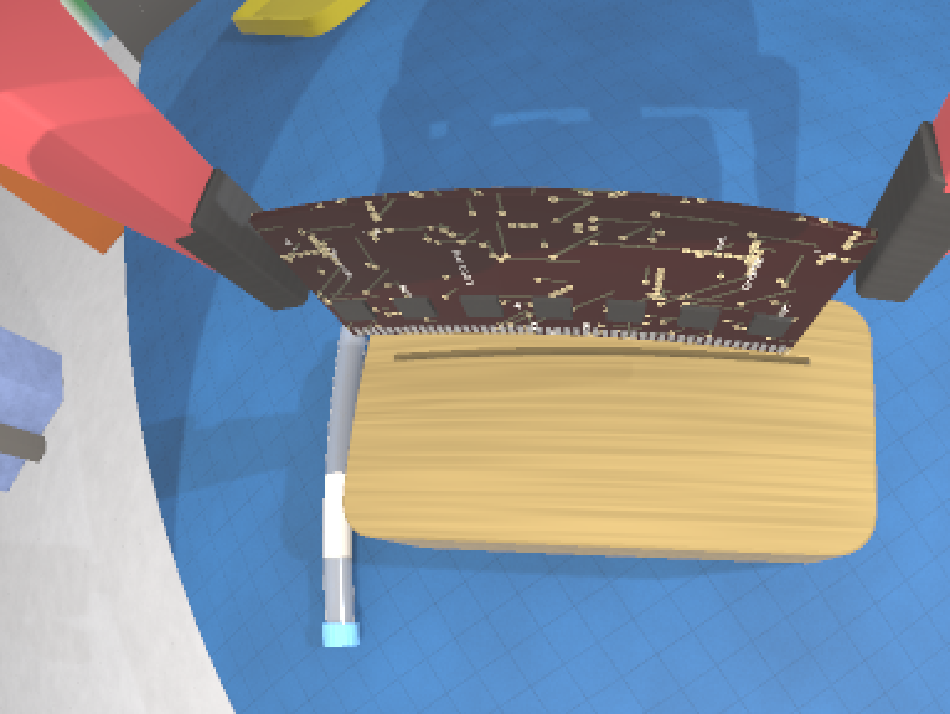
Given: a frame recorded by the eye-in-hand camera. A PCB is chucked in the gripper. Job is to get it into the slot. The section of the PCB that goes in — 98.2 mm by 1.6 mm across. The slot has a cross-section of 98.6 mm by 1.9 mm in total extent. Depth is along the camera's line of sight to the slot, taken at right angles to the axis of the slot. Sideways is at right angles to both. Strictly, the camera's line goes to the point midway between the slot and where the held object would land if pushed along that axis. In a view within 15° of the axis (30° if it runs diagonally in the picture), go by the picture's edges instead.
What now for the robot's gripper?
Swing the PCB's back end 6.0° left and 3.7° away from the camera, pivoting on its lower end. Shift the PCB 3.8 mm right and 3.2 mm toward the camera. Then guide it straight in.
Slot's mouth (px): [589, 350]
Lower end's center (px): [563, 332]
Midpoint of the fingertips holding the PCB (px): [557, 255]
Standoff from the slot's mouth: 7.0 mm
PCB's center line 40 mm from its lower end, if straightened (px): [516, 221]
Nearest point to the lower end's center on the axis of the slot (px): [584, 337]
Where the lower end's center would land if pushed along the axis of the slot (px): [569, 345]
